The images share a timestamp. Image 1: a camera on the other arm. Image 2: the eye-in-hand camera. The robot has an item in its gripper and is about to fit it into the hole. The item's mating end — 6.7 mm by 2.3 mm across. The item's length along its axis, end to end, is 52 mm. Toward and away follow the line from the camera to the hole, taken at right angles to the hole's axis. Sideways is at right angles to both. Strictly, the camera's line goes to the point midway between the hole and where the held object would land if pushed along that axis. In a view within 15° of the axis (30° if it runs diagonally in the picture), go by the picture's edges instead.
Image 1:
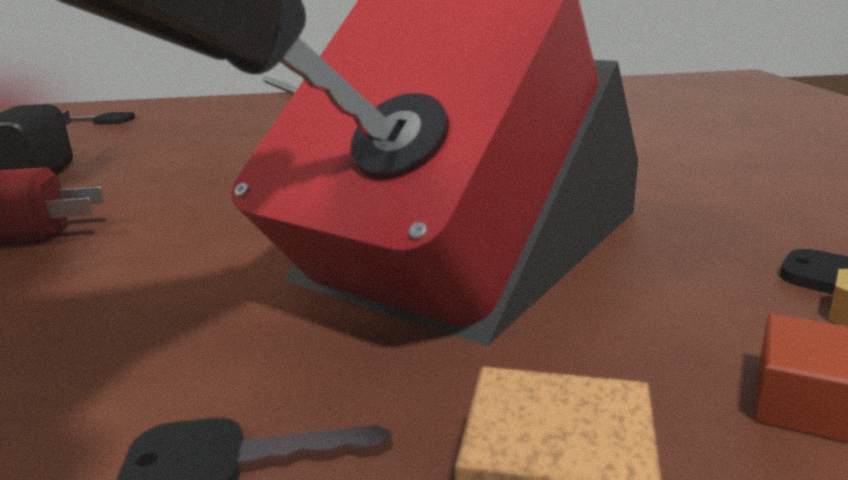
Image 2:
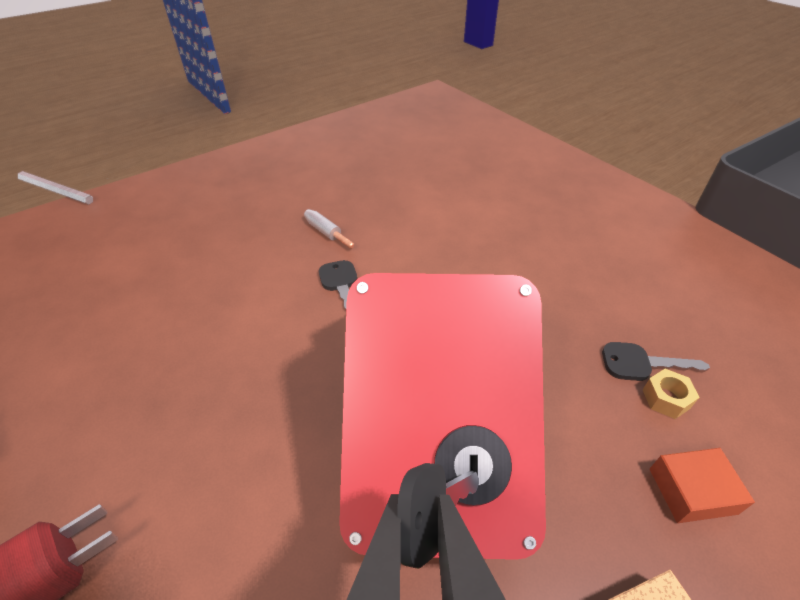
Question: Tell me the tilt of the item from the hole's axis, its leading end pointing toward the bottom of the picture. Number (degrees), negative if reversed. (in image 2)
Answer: 1
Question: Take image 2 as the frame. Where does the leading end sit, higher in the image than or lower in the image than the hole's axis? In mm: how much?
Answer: 4 mm lower
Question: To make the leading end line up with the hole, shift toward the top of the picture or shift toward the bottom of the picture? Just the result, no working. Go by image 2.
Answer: up
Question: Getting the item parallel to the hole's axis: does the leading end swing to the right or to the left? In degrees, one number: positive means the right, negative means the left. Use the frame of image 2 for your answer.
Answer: -26
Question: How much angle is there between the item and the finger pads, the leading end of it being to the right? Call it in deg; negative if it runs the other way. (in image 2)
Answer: 27
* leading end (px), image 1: x=385, y=137
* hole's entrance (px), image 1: x=396, y=130
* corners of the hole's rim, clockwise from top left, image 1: x=398, y=118, x=407, y=120, x=394, y=142, x=385, y=141
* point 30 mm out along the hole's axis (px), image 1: x=339, y=36
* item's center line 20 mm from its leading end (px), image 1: x=322, y=80
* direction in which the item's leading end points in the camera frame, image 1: [0.69, 0.58, 0.44]
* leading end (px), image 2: x=475, y=480
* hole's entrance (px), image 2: x=473, y=465
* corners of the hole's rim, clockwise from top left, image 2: x=469, y=454, x=477, y=454, x=477, y=477, x=469, y=476
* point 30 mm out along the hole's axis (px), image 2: x=488, y=489
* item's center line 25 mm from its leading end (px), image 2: x=447, y=498
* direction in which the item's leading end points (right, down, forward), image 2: [0.45, 0.14, 0.88]
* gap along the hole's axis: 2 mm
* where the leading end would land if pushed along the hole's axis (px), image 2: x=474, y=478
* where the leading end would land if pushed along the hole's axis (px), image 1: x=389, y=143
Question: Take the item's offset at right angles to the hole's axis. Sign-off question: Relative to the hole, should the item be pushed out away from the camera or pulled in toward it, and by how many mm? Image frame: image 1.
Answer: Out away from the camera, 3 mm
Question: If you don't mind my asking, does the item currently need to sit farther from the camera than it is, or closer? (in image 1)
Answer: farther
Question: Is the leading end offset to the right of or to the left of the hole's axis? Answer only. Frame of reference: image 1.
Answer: left
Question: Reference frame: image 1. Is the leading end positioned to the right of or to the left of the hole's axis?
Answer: left
